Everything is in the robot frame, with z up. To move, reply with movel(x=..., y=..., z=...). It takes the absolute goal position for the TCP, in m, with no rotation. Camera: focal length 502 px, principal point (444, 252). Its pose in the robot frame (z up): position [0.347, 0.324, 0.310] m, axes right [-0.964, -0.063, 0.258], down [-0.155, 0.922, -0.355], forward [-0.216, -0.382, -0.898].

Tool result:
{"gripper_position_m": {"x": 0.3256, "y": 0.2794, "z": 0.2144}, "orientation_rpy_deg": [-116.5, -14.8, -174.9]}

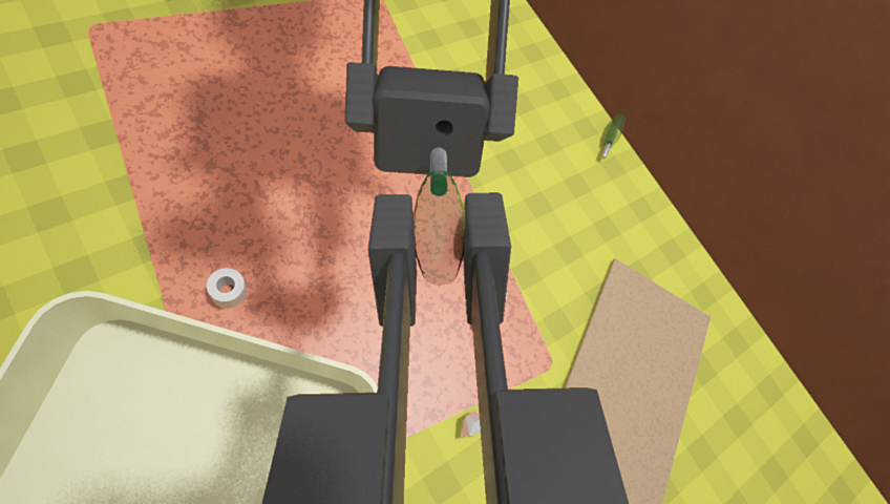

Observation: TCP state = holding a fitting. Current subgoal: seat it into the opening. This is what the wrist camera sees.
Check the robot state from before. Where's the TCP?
{"x": 0.3256, "y": 0.2794, "z": 0.2144}
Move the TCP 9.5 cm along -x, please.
movel(x=0.2306, y=0.2794, z=0.2144)
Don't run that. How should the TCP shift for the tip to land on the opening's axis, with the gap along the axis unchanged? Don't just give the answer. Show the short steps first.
Now at {"x": 0.3256, "y": 0.2794, "z": 0.2144}
Move by {"x": 0.0000, "y": -0.0027, "z": 0.0056}
x: 0.3256 + 0.0000 = 0.3256
y: 0.2794 - 0.0027 = 0.2767
z: 0.2144 + 0.0056 = 0.2200
Answer: movel(x=0.3256, y=0.2767, z=0.2200)
